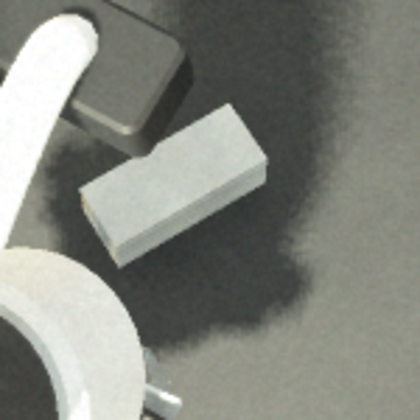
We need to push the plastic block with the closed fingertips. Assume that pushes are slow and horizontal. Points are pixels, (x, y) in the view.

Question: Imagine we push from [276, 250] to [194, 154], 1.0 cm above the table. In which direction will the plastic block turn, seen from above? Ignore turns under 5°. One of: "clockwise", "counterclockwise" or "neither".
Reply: counterclockwise
